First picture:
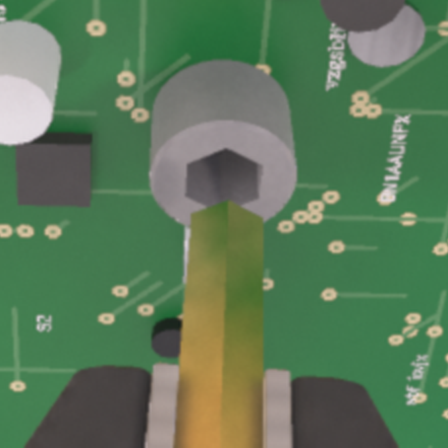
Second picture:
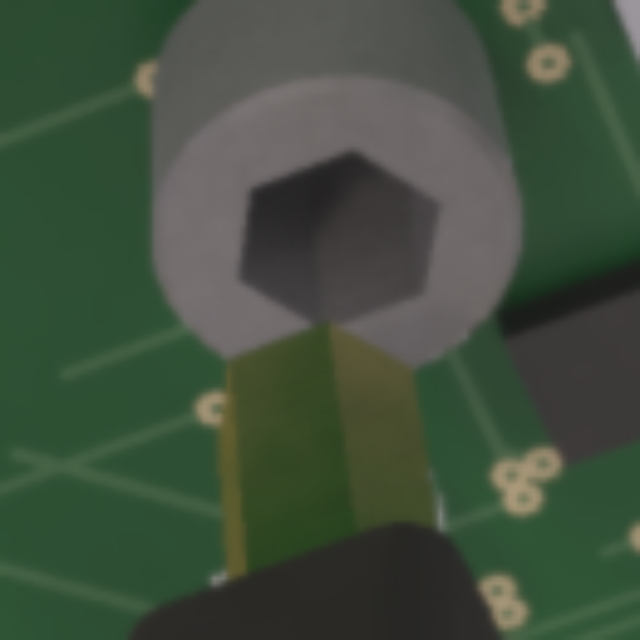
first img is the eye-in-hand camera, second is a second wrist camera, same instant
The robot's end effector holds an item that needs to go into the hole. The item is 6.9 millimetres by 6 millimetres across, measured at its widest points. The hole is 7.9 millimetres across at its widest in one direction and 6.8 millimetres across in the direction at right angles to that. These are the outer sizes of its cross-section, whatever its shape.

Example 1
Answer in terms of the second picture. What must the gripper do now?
Tilt the item's tail end 3° toward the viewer, pivoting on its tip. Shift the item 1.4 mm to the right and 0.6 mm toward the viewer. Then slide it straight in.
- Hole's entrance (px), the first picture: (223, 181)
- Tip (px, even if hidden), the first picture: (225, 227)
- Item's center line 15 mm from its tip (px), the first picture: (220, 374)
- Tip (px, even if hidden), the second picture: (313, 394)
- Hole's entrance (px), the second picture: (338, 241)
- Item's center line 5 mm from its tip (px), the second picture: (326, 506)
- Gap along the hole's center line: 7.4 mm
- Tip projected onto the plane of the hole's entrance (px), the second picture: (300, 259)
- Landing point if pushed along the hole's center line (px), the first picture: (223, 168)
